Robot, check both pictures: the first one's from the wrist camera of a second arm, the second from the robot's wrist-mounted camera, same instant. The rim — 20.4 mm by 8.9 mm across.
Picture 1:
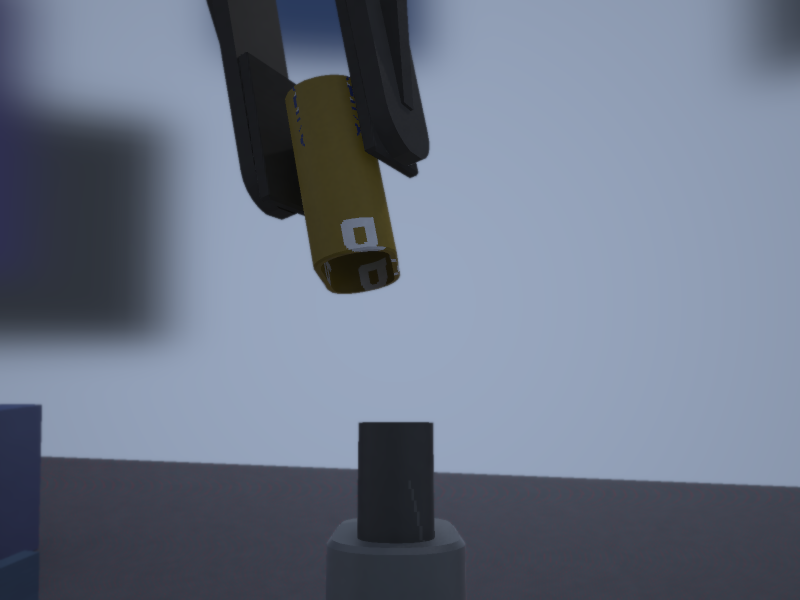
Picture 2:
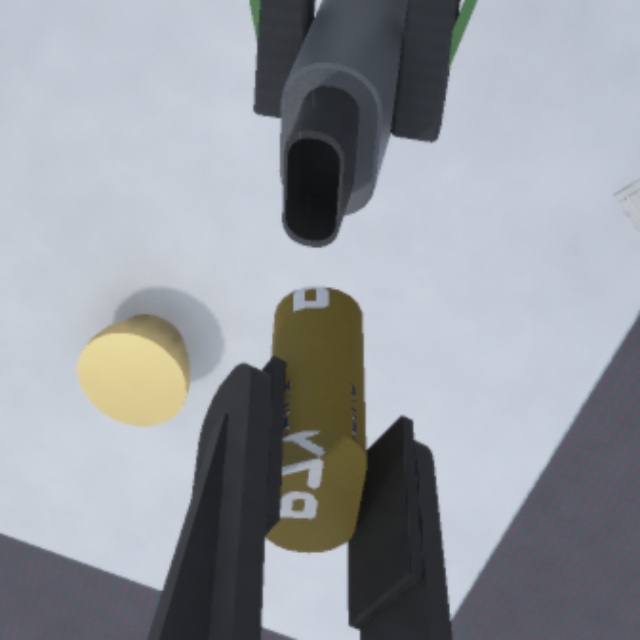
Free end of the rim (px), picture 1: (395, 423)
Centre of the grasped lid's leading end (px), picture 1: (360, 274)
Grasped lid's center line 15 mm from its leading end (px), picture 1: (343, 185)
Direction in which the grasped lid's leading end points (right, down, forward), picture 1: [0.19, 0.96, -0.22]
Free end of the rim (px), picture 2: (312, 191)
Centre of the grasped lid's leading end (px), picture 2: (314, 350)
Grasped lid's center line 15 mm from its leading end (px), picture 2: (313, 426)
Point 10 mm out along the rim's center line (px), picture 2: (298, 230)
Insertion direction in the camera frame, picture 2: [0.17, -0.71, 0.68]
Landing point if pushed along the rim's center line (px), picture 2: (343, 254)
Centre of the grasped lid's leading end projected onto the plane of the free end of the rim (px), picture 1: (358, 425)
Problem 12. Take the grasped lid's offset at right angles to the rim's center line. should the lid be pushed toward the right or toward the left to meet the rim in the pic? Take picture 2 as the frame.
toward the left
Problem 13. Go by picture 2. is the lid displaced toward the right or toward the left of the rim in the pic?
toward the right
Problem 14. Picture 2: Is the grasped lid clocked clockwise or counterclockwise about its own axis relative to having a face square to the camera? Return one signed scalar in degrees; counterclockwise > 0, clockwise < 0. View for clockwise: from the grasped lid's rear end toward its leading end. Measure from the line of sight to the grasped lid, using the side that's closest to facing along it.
-5
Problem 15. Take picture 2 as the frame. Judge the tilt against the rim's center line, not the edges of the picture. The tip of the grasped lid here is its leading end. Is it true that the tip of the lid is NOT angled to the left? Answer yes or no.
no
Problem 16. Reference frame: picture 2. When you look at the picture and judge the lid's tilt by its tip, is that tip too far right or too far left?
The tip is too far left.
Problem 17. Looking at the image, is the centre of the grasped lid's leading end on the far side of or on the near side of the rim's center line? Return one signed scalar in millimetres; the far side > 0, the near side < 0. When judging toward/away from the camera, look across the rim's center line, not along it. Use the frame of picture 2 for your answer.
9.2
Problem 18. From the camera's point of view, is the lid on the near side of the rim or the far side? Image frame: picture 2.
The far side.
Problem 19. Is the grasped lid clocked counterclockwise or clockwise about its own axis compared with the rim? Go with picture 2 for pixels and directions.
Clockwise
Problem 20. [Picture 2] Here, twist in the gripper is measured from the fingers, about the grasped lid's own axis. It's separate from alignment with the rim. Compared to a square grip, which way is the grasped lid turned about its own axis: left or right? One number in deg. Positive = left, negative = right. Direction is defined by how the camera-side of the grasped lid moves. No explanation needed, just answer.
27
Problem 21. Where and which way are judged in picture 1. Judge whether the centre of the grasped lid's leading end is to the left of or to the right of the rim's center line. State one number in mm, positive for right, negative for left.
-5.2
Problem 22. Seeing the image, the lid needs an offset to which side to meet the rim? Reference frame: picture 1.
The right
